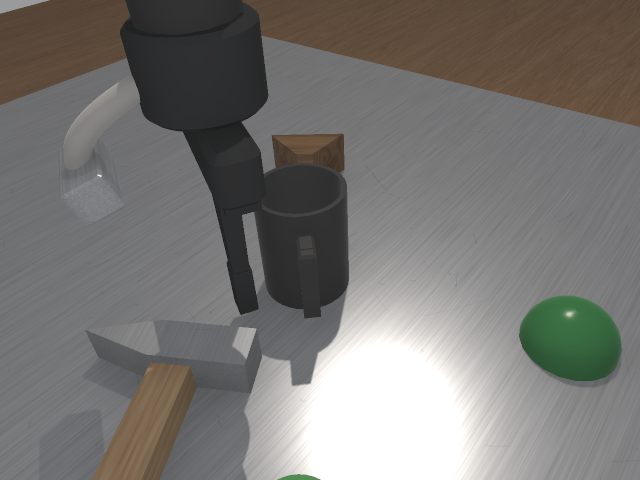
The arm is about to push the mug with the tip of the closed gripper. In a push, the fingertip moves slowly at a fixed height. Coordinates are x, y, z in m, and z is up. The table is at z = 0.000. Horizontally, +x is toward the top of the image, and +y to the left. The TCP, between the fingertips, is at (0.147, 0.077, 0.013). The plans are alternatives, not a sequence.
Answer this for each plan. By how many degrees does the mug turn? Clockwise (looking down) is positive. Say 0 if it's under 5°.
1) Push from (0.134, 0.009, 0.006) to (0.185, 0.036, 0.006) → 0
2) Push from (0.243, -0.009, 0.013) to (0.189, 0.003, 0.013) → 19
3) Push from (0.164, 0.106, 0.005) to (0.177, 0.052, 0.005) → 0
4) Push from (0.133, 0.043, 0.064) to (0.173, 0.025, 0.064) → -24
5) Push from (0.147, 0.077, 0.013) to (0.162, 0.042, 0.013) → -6
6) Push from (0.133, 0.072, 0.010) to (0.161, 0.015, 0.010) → -33
